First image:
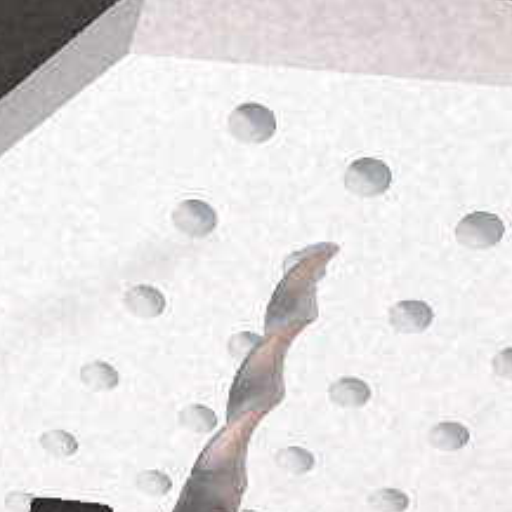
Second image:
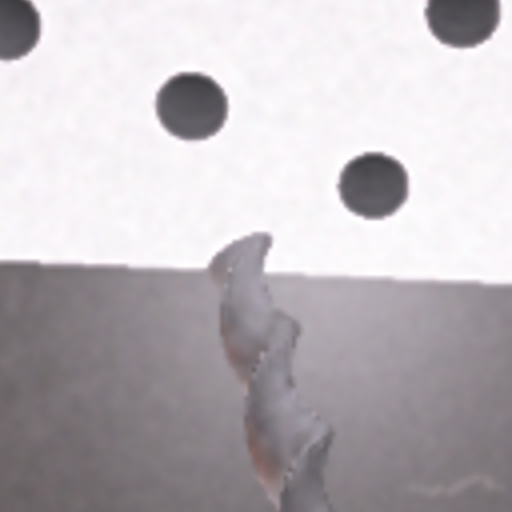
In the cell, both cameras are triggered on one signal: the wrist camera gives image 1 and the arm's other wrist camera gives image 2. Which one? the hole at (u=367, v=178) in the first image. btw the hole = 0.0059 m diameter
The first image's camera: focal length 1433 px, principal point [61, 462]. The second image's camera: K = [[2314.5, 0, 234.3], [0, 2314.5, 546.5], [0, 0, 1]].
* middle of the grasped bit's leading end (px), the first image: [318, 252]
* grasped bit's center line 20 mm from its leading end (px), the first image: [270, 361]
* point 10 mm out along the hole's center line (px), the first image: [364, 225]
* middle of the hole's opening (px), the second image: [191, 106]
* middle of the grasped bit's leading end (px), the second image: [239, 254]
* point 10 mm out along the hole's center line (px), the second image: [181, 157]
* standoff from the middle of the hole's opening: 20.2 mm
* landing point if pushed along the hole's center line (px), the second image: [255, 145]
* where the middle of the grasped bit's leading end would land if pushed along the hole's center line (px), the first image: [328, 153]

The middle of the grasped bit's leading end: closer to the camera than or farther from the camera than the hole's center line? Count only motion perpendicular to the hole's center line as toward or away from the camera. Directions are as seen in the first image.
closer

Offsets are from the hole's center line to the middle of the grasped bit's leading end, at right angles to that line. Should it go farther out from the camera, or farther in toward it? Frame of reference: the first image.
Farther out from the camera, 3.3 mm.

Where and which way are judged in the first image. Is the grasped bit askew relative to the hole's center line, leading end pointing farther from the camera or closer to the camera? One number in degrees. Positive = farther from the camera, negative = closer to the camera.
1

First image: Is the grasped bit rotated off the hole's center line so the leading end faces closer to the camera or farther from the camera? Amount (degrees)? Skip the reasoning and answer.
1 degree farther

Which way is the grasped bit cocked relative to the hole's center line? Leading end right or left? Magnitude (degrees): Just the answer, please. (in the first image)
10 degrees right

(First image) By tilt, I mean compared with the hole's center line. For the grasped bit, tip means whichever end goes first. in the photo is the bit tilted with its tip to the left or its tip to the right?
right

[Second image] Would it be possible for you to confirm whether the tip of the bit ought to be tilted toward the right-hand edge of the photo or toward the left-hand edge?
It ought to be tilted toward the right-hand edge.
